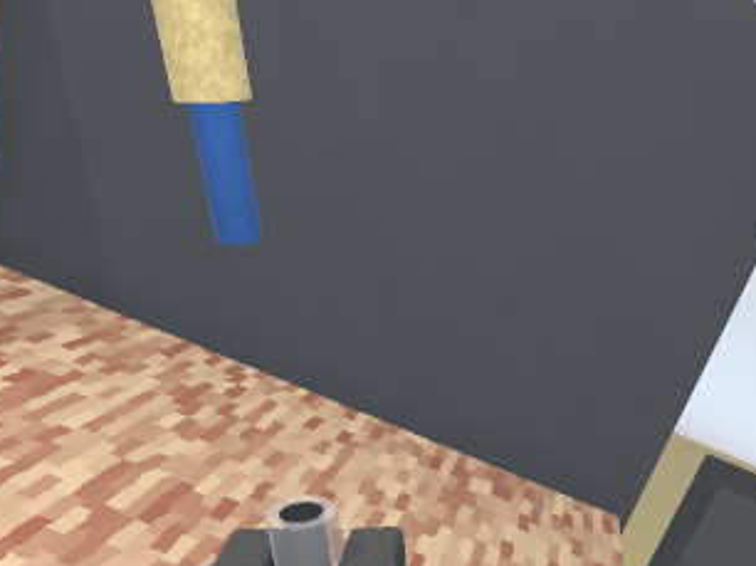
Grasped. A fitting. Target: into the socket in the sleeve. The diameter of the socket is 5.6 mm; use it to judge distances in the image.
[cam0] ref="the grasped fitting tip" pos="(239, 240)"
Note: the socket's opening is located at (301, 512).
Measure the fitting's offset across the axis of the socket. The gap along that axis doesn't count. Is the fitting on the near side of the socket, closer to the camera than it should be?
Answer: Yes

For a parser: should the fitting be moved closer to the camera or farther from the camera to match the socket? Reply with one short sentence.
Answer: It should be moved farther from the camera.

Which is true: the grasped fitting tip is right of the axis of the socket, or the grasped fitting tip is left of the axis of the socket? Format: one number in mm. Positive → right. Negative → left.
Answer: -1

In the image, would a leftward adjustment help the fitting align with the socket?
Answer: No
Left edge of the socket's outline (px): (280, 515)
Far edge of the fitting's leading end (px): (239, 236)
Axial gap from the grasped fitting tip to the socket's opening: 35 mm
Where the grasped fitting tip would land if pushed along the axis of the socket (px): (292, 517)
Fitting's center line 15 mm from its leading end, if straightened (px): (209, 83)
